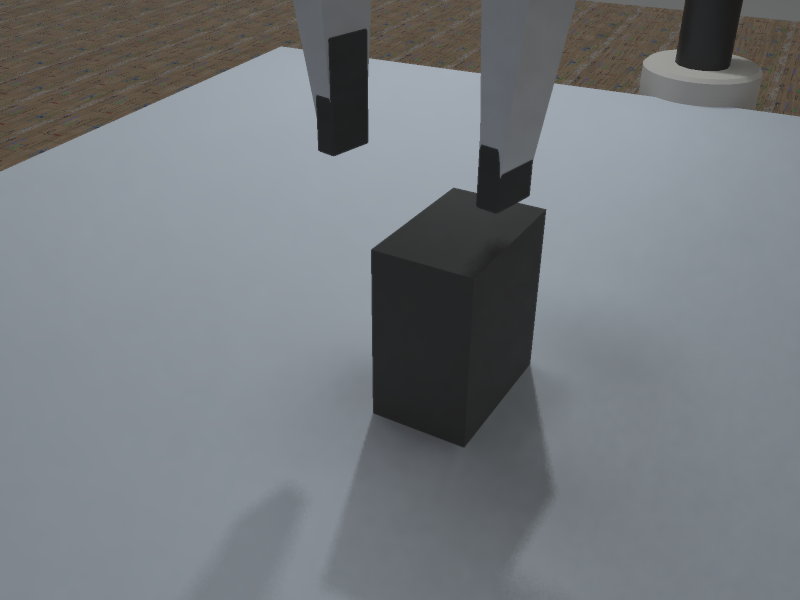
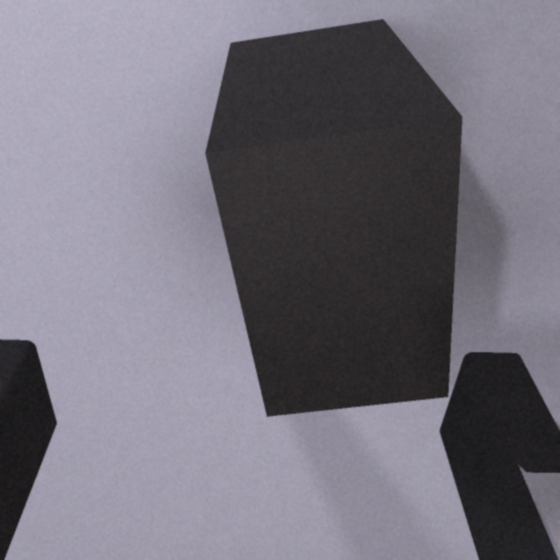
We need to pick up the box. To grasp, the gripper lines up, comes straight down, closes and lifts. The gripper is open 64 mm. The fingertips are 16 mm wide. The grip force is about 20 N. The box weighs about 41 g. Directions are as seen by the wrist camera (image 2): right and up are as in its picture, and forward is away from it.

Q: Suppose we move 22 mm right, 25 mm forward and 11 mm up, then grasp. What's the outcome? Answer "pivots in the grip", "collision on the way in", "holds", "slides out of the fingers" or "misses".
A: holds

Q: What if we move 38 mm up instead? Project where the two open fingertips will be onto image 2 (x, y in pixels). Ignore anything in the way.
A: (48, 143) and (449, 160)

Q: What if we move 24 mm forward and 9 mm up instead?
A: (98, 319) and (414, 328)

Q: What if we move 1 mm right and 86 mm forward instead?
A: (164, 332) and (368, 338)
